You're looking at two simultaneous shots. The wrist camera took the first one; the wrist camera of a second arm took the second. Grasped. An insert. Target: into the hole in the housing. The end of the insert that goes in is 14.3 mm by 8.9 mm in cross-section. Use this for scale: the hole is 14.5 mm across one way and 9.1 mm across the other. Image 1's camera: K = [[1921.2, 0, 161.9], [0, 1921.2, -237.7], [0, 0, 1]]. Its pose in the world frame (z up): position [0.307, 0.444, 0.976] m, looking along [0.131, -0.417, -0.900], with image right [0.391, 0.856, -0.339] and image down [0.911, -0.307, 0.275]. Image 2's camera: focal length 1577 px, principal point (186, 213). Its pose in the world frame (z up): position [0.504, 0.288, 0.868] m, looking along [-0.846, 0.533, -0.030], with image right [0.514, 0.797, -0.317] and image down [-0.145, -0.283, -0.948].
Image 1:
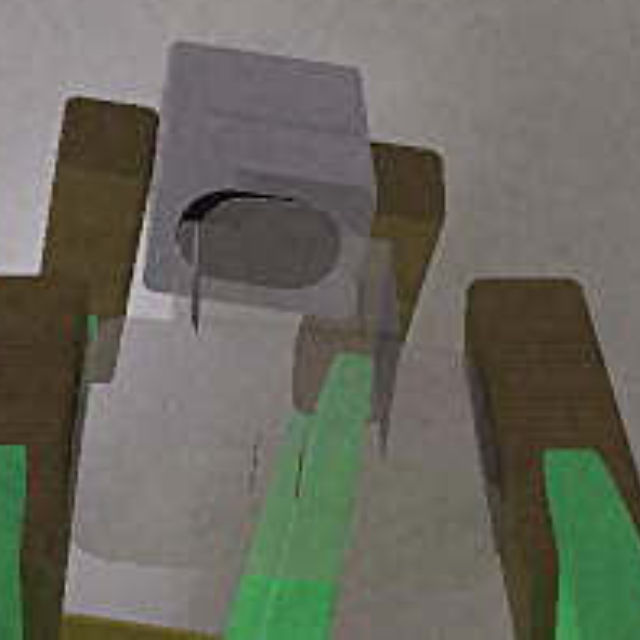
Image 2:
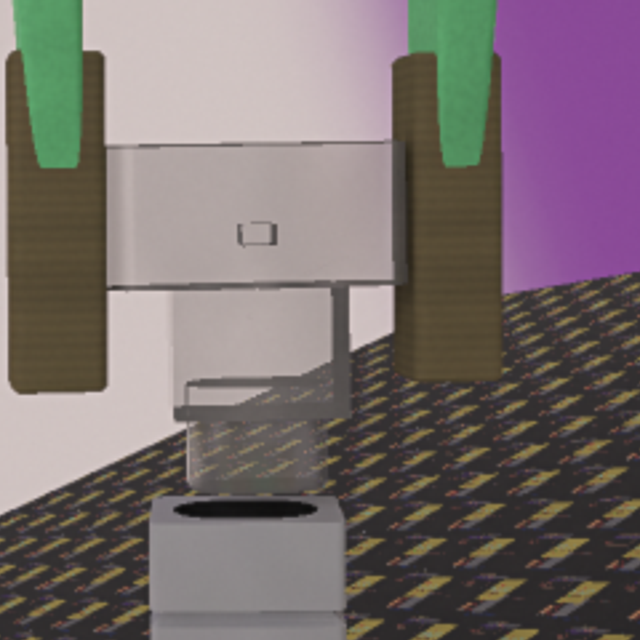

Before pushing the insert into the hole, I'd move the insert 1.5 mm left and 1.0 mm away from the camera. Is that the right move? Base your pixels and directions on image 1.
Not yet. Turn the insert 4 degrees clockwise, as seen from its rear end. Then make that move, and push it straight in.
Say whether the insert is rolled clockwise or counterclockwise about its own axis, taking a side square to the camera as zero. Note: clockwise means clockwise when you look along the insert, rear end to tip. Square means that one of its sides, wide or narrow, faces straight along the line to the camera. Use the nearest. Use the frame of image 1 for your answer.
clockwise
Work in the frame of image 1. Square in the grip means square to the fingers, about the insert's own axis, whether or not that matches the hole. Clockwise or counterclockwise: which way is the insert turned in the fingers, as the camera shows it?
clockwise
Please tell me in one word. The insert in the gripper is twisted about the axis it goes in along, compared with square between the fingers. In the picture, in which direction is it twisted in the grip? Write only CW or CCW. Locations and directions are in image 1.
CW
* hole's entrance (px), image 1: (258, 240)
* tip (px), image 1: (276, 243)
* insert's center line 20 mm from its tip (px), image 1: (280, 387)
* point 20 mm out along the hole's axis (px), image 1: (262, 382)
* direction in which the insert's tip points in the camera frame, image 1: [0.04, -0.32, 0.95]
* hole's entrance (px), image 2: (245, 509)
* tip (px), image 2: (258, 486)
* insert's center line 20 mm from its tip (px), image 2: (254, 287)
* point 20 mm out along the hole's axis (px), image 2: (243, 308)
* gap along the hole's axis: 2.1 mm
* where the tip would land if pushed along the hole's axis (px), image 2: (258, 506)
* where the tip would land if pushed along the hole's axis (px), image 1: (276, 230)
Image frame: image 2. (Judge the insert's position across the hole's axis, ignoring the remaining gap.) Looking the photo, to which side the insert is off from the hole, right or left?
Right
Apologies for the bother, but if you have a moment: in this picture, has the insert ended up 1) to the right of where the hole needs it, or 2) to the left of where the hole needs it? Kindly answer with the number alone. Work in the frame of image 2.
1
